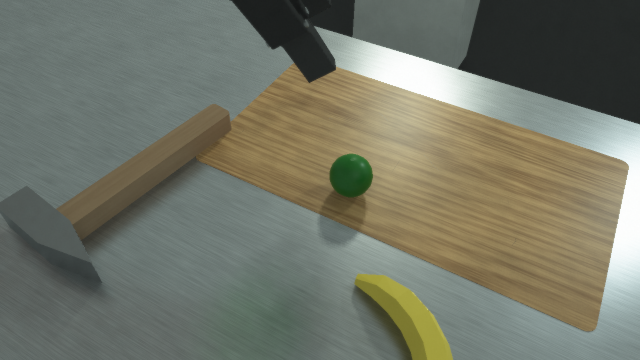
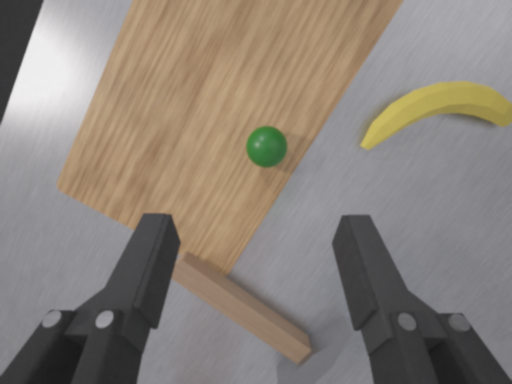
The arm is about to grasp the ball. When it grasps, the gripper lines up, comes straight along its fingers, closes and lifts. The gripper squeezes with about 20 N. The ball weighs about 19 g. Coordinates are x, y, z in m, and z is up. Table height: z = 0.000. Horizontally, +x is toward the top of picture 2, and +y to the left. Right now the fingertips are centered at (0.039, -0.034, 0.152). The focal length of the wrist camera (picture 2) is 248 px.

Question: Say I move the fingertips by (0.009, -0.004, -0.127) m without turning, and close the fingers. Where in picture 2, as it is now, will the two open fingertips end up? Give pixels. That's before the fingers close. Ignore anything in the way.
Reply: (222, 168) and (298, 168)

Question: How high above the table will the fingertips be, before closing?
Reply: 0.025 m

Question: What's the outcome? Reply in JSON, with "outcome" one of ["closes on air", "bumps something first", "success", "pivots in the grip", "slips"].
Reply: {"outcome": "slips"}
